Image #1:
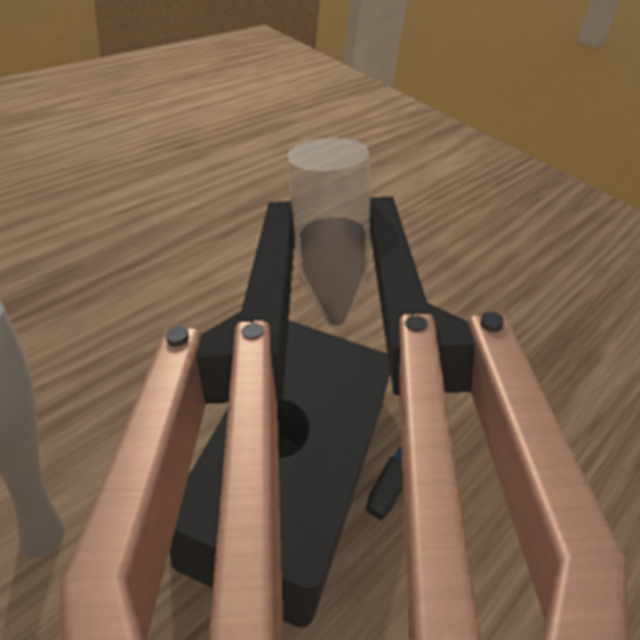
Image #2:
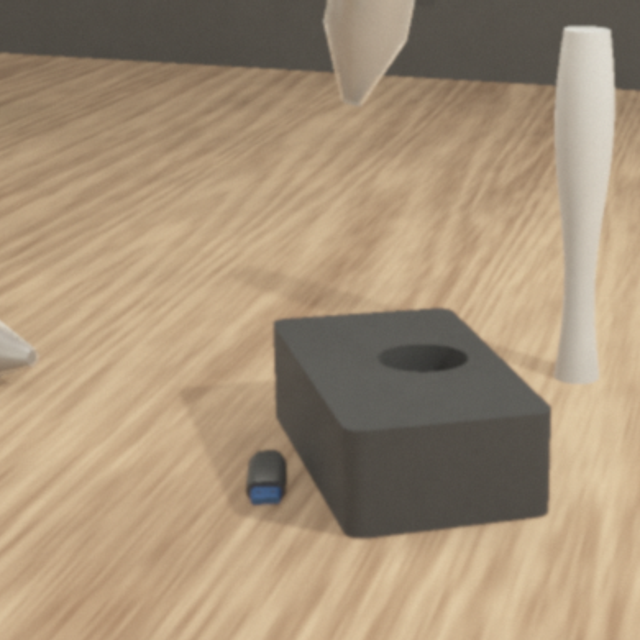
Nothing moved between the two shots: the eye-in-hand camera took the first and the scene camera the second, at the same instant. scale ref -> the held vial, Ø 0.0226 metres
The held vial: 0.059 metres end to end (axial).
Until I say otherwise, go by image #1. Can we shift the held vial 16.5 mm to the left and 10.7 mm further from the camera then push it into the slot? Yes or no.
No. Swing the held vial's tail end 9 degrees to the right and 7 degrees nearer to the camera, pivoting on its tip. Then make that move, and push it straight in.
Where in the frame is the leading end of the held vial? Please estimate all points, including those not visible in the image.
(337, 322)
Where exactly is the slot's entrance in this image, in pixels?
(277, 427)
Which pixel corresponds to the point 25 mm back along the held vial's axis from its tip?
(333, 256)
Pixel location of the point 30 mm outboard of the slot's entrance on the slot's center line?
(281, 378)
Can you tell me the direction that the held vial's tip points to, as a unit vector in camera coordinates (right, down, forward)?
[0.05, 0.90, 0.43]
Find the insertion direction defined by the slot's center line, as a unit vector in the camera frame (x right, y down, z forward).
[-0.10, 0.83, 0.54]
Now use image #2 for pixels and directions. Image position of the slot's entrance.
(423, 357)
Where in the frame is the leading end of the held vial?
(351, 102)
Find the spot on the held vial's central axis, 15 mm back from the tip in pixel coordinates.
(361, 49)
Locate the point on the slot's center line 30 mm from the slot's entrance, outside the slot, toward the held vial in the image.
(423, 258)
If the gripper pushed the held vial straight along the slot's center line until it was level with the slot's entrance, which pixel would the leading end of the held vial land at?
(355, 356)
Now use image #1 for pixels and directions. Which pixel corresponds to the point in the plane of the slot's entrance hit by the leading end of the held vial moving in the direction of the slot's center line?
(315, 457)
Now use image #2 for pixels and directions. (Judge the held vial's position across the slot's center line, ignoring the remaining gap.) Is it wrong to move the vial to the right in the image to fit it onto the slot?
No
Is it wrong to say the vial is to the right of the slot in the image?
Yes
